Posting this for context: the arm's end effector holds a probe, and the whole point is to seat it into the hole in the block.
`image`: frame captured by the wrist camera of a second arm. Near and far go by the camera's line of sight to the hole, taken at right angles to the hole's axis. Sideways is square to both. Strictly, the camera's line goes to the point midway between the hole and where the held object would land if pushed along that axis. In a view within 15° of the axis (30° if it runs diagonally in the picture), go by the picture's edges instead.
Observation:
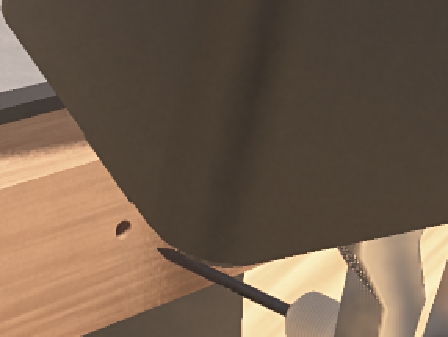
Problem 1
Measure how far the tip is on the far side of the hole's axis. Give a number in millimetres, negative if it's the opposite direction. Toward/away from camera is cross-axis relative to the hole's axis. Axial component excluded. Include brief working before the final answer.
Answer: Tip at (157, 248), hole at (123, 229)
Gap along the axis ≈ 9.3 mm
Pushed straight in, it lands at (121, 232)
Its miss has a component of 0.8 px closer to the camera
Scale that way ≈ 3.92 px/mm
Offset = 0.8 / 3.92 = 0.2 mm
Final answer: -0.2
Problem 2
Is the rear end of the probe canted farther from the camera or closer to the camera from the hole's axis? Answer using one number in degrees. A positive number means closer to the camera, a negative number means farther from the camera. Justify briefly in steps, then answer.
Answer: Tip at (157, 248)
30 mm back along its center line: (280, 307)
If it were straight, that would be at (284, 305)
The difference has a component of 3.1 px closer to the camera
At about 3.81 px/mm, that's 3.1 / 3.81 = 0.8 mm
Its rear end leans asin(0.8 / 30) = 2° that way, so its tip points farther from the camera
Final answer: +2
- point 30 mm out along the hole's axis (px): (244, 284)
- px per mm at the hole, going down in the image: 5.7
